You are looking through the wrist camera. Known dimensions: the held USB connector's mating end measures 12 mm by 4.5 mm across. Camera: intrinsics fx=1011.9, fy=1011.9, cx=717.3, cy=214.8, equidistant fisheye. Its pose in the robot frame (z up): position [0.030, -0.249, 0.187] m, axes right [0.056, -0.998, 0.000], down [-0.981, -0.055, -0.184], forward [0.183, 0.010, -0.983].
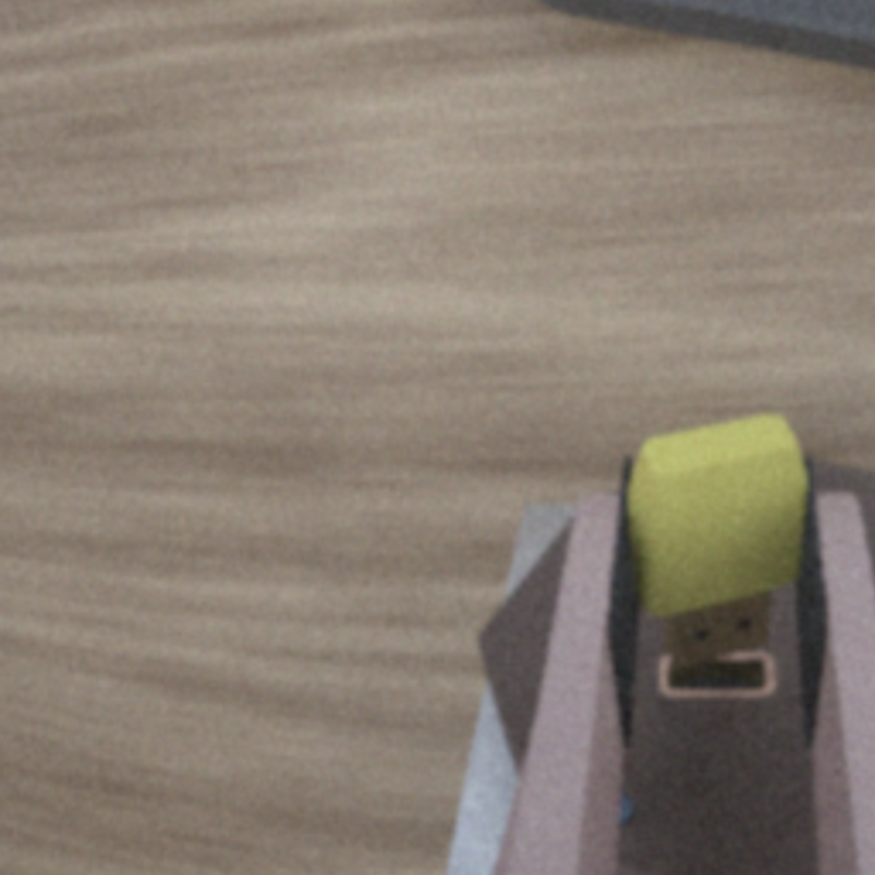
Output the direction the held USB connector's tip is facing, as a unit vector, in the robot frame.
[-0.80, -0.03, -0.60]

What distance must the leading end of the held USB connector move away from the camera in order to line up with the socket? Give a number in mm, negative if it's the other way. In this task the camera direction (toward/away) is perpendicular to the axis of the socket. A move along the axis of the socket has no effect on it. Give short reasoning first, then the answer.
Tip at [715, 645], socket at [716, 674]
Gap along the axis ≈ 8.1 mm
Pushed straight in, it lands at [716, 685]
Its miss has a component of 10.8 px closer to the camera
Scale that way ≈ 5.95 px/mm
Offset = 10.8 / 5.95 = 1.8 mm
Answer: 1.8

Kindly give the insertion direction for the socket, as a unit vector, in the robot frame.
[-0.81, -0.05, -0.59]

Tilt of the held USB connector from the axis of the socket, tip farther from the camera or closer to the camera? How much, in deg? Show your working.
If it were straight, the held USB connector would be seen about 40° from end-on
It's seen about 39° from end-on
Its rear end leans 40 - 39 = 1° closer to the camera, so its tip points farther from the camera
Answer: 1° farther

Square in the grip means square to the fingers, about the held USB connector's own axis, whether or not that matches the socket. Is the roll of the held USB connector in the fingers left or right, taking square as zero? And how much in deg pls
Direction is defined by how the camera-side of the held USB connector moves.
20° right

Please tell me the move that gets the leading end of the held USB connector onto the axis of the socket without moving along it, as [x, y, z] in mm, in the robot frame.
[1.1, -0.1, -1.5]

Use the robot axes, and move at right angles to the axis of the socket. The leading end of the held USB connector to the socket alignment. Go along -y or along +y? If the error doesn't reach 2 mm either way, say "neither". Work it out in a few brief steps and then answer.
Move right ≈ 0.1 mm, along [0.06, -1.00, 0.00]
Move farther from the camera ≈ 1.8 mm, along [0.59, 0.04, -0.81]
y: 0.1 × -1.0 + 1.8 × 0.04 = 0.0 mm
Answer: neither

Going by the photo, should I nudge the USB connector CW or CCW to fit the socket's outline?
Nudge it 20° CW.

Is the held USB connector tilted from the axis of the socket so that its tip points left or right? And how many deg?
1° left

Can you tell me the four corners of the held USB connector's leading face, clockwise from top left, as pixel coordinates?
[663, 644], [755, 620], [768, 646], [674, 671]

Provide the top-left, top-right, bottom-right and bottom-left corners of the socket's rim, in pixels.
[667, 658], [766, 658], [767, 689], [666, 689]

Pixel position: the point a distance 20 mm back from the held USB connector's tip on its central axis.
[717, 531]

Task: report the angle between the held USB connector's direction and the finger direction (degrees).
92

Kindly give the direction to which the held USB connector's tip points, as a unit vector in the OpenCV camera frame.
[-0.01, 0.89, 0.45]

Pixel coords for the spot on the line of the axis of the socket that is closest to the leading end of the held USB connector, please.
[716, 634]
